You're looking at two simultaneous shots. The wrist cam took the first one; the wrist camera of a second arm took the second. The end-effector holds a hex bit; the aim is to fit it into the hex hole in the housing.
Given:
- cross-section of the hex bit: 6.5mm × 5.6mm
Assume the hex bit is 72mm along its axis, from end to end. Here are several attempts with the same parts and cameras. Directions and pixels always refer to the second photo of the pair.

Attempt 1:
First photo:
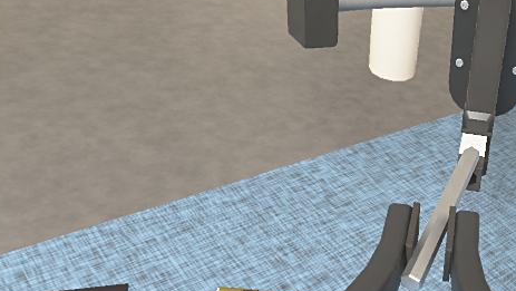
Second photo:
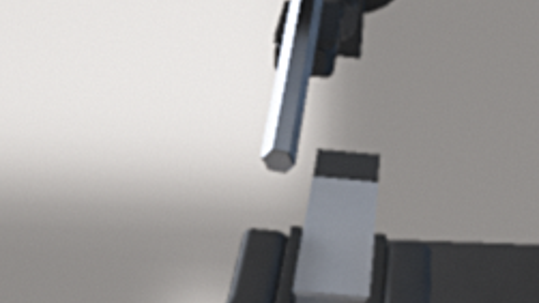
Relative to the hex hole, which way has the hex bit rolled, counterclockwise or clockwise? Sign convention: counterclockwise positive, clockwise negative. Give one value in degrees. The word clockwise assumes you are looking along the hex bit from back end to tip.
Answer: 7
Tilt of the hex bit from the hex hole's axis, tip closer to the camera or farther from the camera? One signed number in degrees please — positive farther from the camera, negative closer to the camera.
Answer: 9
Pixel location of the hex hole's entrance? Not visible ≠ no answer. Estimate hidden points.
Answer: [347, 174]
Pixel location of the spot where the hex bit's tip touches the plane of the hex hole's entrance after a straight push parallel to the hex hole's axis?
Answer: [276, 168]

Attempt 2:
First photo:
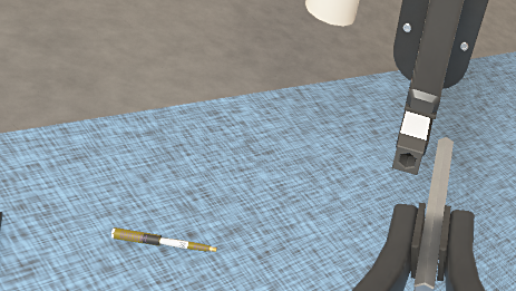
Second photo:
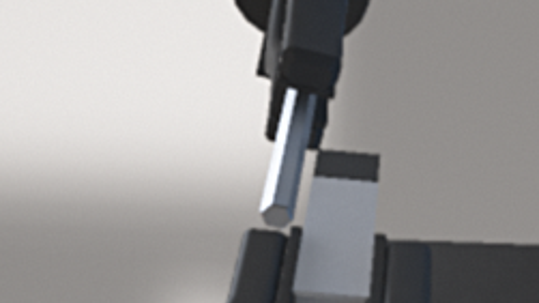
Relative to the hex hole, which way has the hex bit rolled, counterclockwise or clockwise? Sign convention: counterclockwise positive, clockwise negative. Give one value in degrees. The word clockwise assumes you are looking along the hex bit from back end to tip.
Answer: 10
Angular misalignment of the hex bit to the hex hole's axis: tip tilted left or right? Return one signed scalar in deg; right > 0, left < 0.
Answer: 0
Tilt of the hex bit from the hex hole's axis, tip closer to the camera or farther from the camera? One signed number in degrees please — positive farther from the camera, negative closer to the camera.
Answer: 0
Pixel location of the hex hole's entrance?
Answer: [347, 174]
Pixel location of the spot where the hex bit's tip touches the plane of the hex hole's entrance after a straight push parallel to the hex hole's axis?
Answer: [276, 220]

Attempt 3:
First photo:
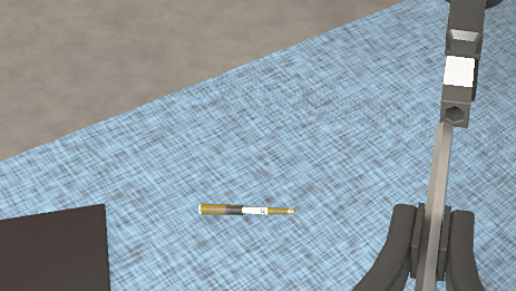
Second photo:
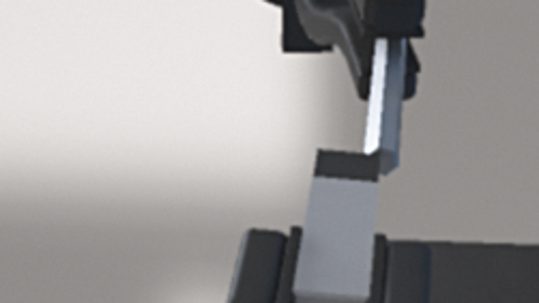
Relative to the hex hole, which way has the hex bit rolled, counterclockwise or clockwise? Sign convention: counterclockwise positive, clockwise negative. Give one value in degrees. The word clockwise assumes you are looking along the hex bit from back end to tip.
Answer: 12
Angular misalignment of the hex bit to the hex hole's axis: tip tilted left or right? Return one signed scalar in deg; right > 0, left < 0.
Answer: 0
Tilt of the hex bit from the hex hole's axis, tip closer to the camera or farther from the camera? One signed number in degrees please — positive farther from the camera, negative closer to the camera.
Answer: 0
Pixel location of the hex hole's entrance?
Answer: [347, 174]
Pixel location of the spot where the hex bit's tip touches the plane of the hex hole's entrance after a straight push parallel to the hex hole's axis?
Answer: [381, 163]
